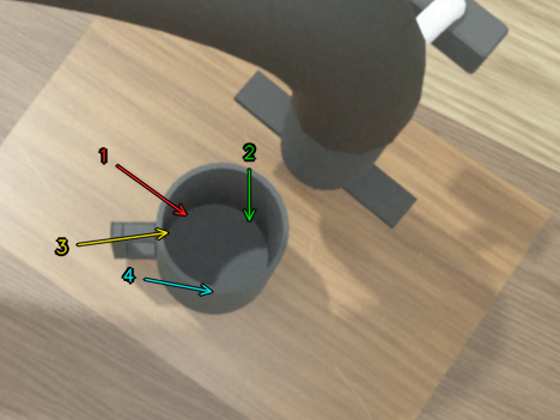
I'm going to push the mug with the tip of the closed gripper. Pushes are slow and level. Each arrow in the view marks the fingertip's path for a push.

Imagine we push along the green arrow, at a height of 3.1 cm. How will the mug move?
It slides, and turns clockwise by about 15° (seen from above).
